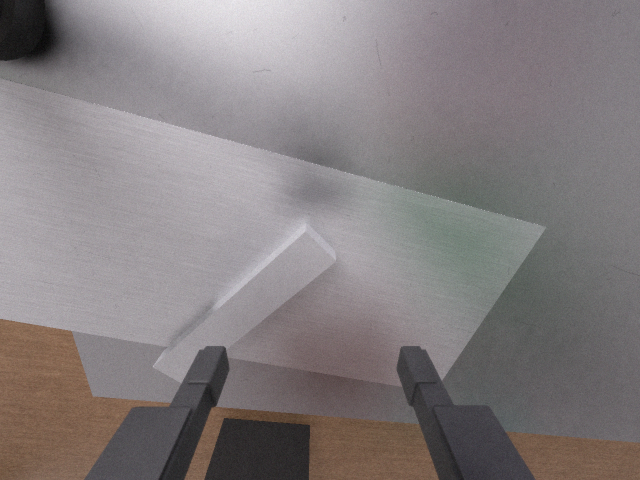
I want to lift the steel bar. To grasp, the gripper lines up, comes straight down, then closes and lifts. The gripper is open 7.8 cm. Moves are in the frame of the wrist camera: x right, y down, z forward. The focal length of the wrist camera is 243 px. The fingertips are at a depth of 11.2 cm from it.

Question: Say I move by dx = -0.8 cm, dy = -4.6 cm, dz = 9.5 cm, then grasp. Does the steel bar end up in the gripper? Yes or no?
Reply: No

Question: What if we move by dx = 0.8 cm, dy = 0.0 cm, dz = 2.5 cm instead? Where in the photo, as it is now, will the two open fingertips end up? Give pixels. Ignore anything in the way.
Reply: [259, 336] and [397, 336]

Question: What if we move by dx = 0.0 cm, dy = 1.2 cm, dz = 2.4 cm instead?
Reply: [244, 357] and [384, 357]
